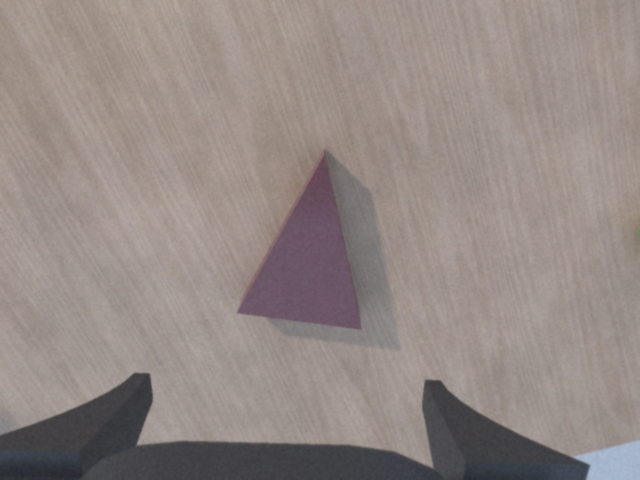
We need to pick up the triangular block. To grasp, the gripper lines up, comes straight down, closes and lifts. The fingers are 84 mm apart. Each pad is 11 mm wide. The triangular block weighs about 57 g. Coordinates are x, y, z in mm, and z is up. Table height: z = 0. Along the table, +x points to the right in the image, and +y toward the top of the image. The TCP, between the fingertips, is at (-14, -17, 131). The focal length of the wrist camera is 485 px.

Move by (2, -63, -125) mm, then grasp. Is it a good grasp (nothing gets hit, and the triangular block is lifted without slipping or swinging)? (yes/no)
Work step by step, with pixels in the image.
Open fingertips: (238, 338) and (379, 341)
Their height above the table: 6 mm
Way in: clear.
Between the pads: nothing. They close 10 mm to the side of it.
Answer: no

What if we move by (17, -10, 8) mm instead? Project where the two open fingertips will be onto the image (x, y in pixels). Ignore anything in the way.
(203, 430) and (483, 437)

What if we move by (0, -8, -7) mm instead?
(160, 393) and (416, 399)

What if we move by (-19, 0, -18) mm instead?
(116, 351) and (359, 357)

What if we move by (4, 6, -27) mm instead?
(187, 323) and (422, 328)
